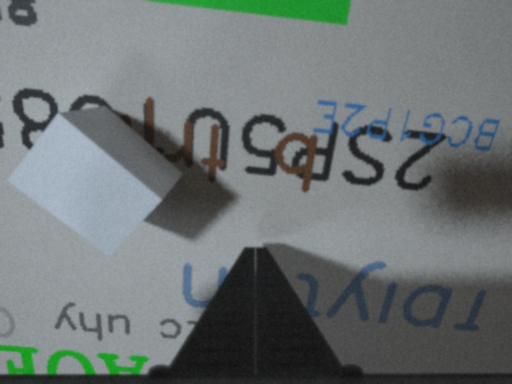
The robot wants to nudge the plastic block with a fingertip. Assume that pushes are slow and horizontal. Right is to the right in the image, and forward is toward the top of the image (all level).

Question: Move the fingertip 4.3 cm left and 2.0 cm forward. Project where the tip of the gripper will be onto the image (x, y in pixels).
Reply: (125, 200)

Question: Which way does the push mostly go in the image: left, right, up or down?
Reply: left

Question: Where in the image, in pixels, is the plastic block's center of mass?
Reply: (107, 176)

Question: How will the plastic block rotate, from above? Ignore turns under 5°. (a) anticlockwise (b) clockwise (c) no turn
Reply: b
